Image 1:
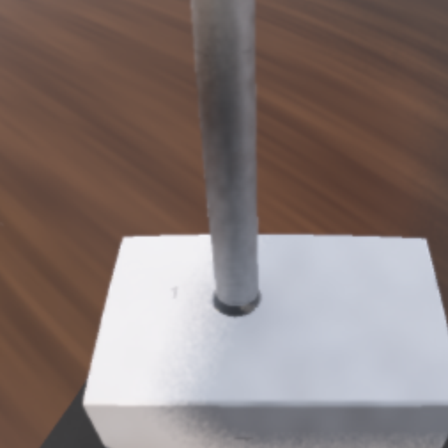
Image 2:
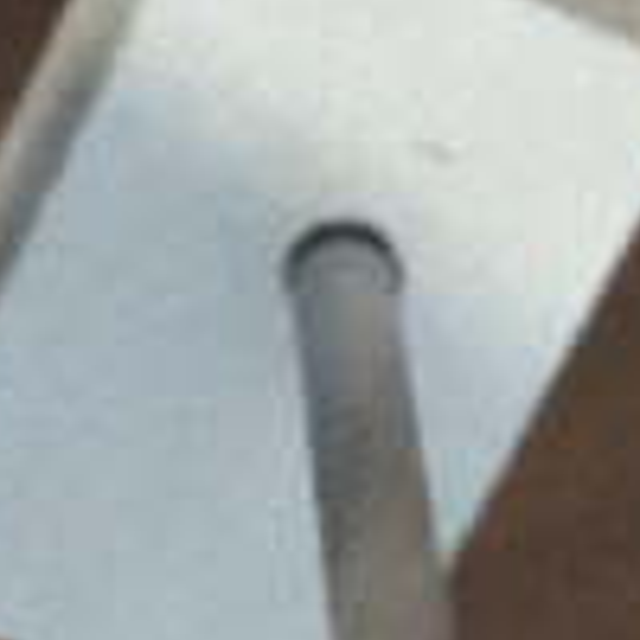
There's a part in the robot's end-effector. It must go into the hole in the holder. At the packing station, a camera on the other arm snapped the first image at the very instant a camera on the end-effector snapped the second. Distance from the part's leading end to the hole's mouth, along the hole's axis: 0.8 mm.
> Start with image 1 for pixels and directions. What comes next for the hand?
It's lined up and straight, so push it straight in.
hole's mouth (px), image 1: [236, 297]
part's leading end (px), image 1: [237, 292]
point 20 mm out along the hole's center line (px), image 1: [225, 118]
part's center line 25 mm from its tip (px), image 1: [224, 47]
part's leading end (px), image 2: [342, 285]
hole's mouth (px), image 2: [343, 275]
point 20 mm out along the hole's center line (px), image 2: [373, 494]
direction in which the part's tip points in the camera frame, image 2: [-0.01, -0.44, 0.90]
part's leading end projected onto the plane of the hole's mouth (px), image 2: [341, 278]
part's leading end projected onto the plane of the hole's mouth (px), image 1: [237, 297]

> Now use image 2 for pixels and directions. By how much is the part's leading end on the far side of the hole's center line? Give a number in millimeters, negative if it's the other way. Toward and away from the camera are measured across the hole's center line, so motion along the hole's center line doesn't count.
0.1
